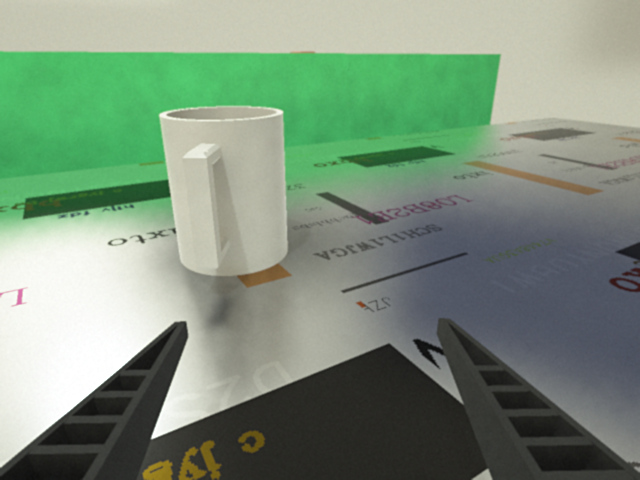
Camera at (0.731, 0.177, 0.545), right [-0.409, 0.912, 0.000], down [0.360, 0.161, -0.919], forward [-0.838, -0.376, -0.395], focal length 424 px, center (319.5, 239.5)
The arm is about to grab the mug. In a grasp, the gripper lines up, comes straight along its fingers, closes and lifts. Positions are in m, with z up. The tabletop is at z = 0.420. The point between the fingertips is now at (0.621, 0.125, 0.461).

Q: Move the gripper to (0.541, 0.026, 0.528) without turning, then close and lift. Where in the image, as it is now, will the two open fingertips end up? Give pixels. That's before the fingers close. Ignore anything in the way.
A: (124, 94) and (287, 93)

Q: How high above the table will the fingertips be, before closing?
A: 0.108 m

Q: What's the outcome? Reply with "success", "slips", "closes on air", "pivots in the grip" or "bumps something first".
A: closes on air

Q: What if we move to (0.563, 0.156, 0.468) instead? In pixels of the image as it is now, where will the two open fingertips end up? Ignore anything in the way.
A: (336, 257) and (537, 255)

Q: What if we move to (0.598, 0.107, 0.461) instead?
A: (192, 286) and (403, 284)
